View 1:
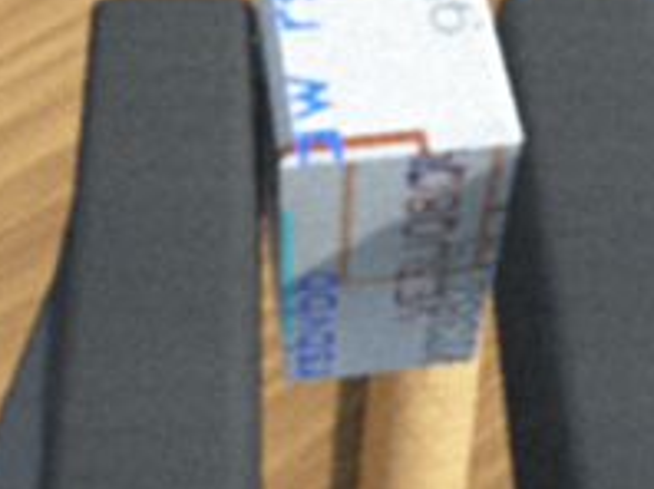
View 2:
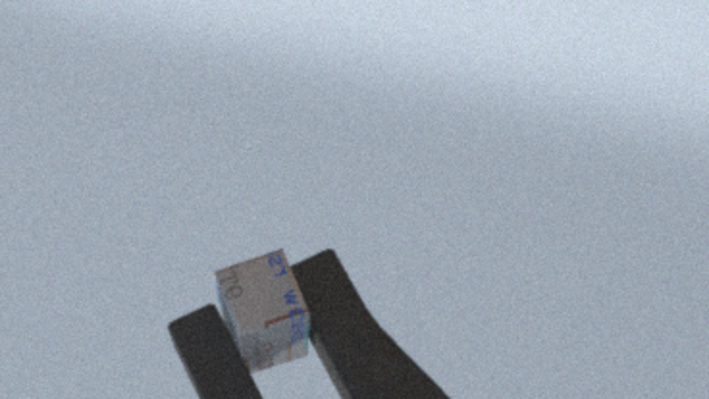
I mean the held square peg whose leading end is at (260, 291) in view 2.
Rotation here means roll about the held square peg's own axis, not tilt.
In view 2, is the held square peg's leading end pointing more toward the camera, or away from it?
Toward
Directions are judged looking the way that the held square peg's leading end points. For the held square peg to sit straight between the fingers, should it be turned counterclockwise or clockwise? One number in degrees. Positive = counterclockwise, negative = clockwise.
-6.4
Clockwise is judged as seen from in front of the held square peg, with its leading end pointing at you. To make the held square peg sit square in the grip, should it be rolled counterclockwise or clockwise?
Counterclockwise
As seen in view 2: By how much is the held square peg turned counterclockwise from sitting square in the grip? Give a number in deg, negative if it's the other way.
-6.4
